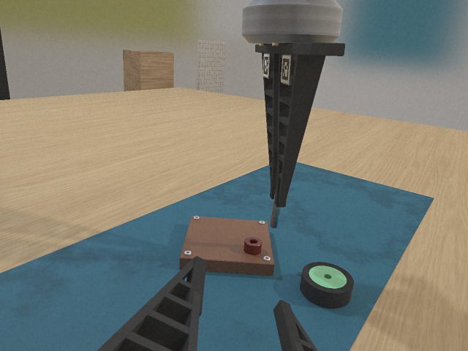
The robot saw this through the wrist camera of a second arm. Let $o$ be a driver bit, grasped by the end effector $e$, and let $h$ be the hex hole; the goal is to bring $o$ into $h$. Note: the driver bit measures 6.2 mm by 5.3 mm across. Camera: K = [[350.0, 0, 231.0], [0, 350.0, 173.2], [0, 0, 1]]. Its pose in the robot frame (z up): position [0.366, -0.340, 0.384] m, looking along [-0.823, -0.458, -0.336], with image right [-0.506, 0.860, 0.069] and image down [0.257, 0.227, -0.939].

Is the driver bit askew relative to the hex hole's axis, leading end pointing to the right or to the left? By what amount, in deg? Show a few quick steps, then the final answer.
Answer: Leading end at (273, 226)
10 mm back along its center line: (275, 216)
If it were straight, that would be at (275, 215)
The difference has a component of 0.3 px to the right
At about 1.3 px/mm, that's 0.3 / 1.3 = 0.2 mm
Its back end leans asin(0.2 / 10) = 1° that way, so its leading end points to the left
Answer: left, 1°
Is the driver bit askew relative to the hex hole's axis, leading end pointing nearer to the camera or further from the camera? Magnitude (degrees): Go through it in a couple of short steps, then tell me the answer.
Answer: If it were straight, the driver bit would be seen about 63° from end-on
It's seen about 52° from end-on
Its back end leans 63 - 52 = 11° nearer to the camera, so its leading end points further from the camera
Answer: further, 11°
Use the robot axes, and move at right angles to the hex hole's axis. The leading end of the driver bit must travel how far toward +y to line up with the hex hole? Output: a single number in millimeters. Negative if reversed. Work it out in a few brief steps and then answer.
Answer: Move to the right ≈ -14.7 mm, along [-0.38, 0.92, 0.00]
Move further from the camera ≈ -2.7 mm, along [-0.92, -0.38, 0.00]
y: -14.7 × 0.92 + -2.7 × -0.38 = -12.5 mm
Answer: -12.5
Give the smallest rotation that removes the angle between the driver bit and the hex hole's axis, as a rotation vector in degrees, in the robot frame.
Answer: [5, -9, 0]
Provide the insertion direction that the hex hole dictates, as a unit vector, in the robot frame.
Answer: [0.00, 0.00, -1.00]
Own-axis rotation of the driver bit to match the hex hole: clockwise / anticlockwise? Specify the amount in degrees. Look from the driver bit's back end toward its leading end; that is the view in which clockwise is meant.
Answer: Unclear from this view: somewhere between 44° clockwise and 15° anticlockwise. A closer look or another angle would help.
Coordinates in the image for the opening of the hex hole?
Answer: (253, 241)
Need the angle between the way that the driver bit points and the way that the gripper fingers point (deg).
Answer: 11°
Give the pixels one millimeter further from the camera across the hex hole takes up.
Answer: 0.6
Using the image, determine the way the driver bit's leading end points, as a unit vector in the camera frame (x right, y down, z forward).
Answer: [-0.06, 0.86, 0.50]
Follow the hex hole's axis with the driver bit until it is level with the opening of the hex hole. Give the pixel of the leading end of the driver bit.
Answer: (271, 241)
